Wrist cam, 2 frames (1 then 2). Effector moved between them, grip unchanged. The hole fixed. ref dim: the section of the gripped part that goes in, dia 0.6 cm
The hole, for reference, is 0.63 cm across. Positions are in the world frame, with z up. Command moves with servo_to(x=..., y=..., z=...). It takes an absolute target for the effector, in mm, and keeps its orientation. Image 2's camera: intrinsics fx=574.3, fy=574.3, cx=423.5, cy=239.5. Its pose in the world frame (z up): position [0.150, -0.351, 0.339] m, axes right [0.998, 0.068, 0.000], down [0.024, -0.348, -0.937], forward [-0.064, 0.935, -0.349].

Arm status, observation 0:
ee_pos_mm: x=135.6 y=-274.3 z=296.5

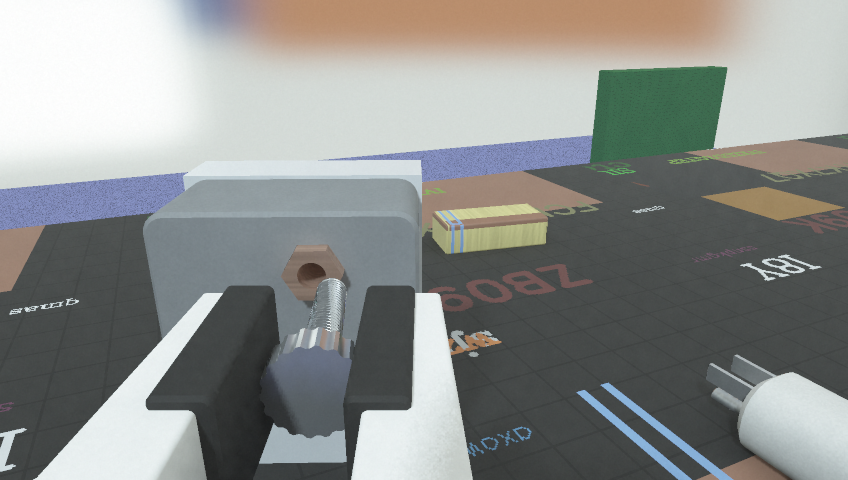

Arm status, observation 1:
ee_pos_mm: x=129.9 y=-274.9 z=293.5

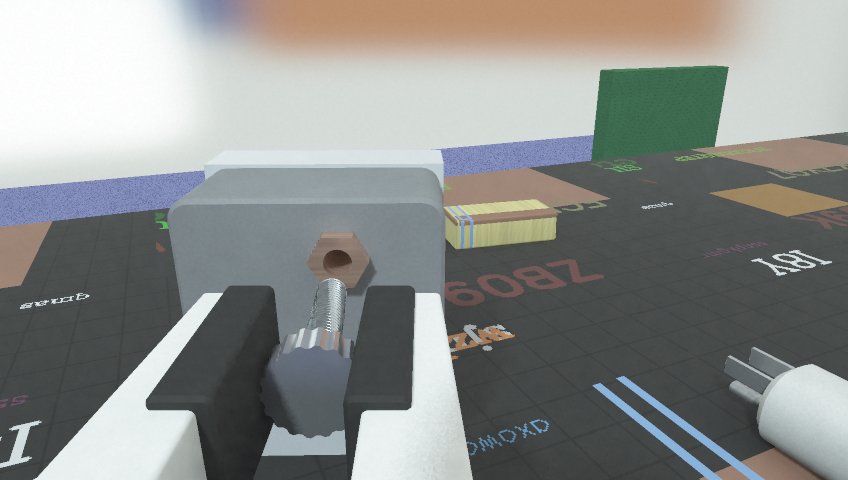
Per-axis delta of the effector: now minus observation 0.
x=-5.7 y=-0.6 z=-3.0
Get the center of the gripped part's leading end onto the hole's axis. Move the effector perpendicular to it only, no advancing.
servo_to(x=129.3, y=-275.0, z=293.6)
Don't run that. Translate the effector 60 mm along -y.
servo_to(x=129.9, y=-334.9, z=293.5)
